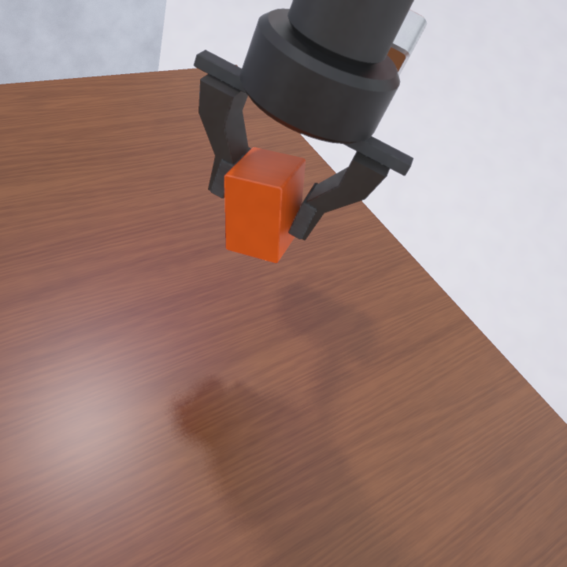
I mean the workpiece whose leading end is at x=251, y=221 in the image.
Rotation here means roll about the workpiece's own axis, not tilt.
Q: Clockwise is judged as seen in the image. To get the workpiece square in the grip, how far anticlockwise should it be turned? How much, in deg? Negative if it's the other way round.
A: -18
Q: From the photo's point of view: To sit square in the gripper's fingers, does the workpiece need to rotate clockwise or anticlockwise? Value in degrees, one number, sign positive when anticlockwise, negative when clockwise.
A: -18
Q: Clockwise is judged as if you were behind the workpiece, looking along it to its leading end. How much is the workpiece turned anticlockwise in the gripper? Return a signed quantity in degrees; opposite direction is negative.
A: -18
